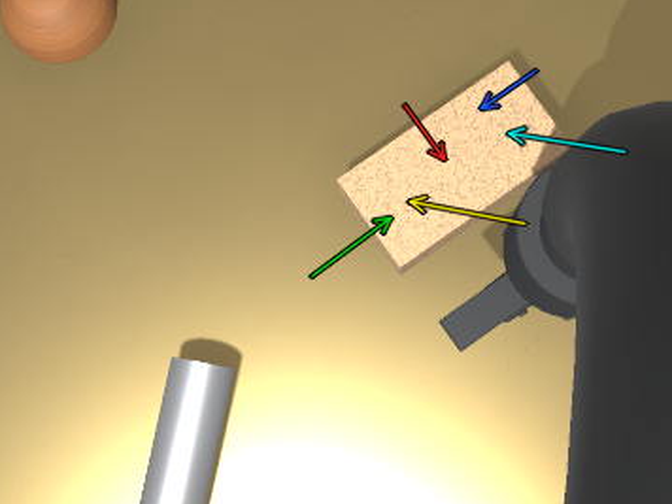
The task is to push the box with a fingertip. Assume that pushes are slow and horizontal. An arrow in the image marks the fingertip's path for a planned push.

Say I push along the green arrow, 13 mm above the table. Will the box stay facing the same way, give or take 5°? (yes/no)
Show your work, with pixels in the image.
The push goes from (311, 276) to (390, 218).
In the image, it goes mostly right.
The center of mass is at (453, 170).
The push's line passes through the center of mass.
Pushing right, through the center of mass, slides it with almost no turn.
Answer: yes
